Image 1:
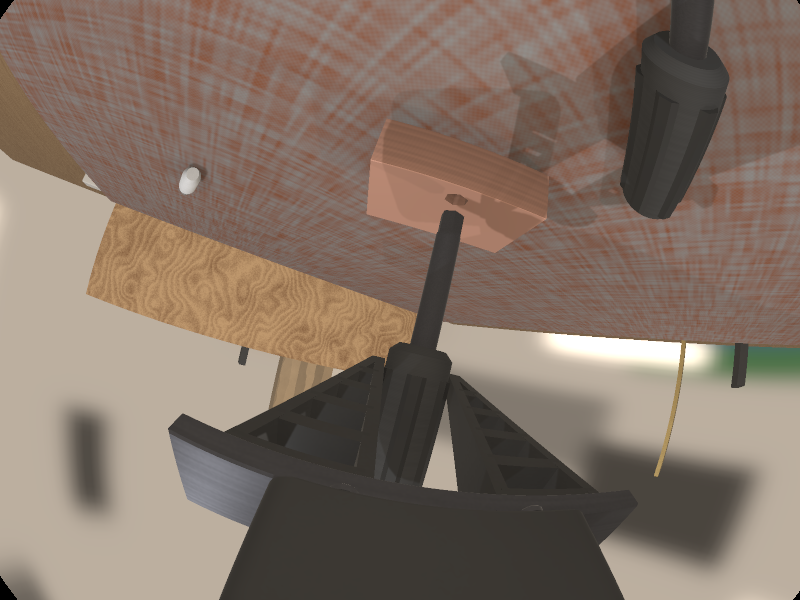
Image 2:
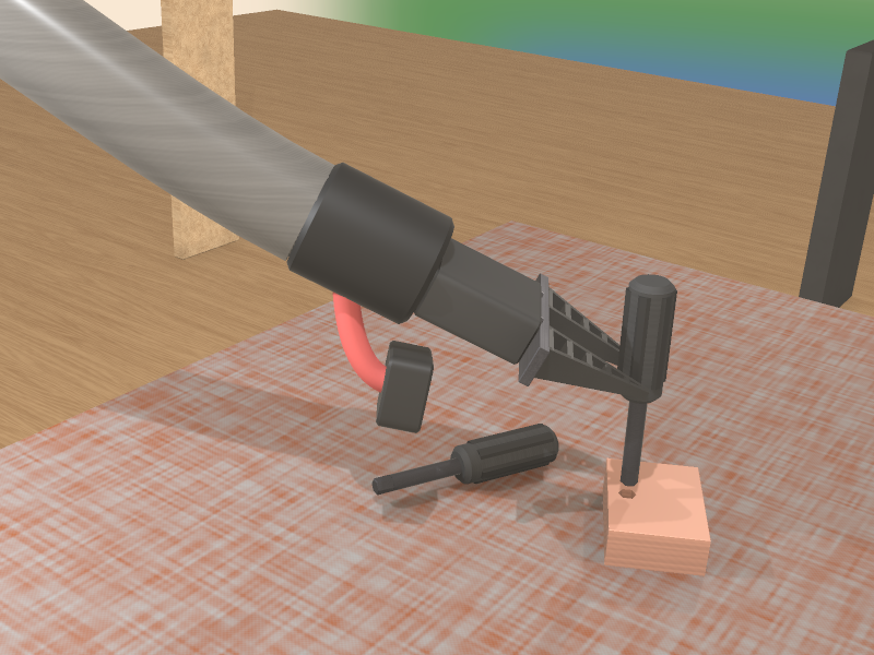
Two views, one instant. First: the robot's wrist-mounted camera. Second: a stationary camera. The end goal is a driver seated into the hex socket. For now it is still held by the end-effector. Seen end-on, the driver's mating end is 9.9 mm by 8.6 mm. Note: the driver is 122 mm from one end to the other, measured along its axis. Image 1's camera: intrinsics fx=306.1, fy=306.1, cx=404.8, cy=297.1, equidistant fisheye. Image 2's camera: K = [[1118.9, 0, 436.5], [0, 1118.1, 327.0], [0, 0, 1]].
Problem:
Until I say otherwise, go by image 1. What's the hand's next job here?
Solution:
Turn the driver 2 deg clockwise, as seen from its back end. Then push it straight in.
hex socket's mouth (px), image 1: (456, 199)
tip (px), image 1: (452, 214)
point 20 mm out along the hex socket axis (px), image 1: (447, 242)
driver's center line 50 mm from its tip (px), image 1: (425, 334)
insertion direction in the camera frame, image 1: [0.24, -0.96, 0.17]
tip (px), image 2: (628, 482)
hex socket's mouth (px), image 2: (627, 493)
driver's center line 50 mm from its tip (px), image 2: (638, 404)
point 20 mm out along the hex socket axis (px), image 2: (631, 463)
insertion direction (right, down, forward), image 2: [-0.05, 0.91, 0.41]
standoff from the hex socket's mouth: 0.0074 m
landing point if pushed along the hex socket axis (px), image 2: (627, 493)
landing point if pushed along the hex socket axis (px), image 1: (456, 199)
